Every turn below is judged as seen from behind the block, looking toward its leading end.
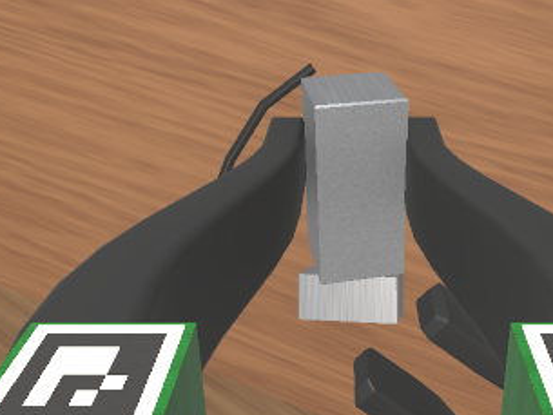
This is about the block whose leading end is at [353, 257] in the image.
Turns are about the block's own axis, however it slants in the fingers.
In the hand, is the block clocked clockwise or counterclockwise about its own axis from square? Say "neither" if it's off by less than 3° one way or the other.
counterclockwise
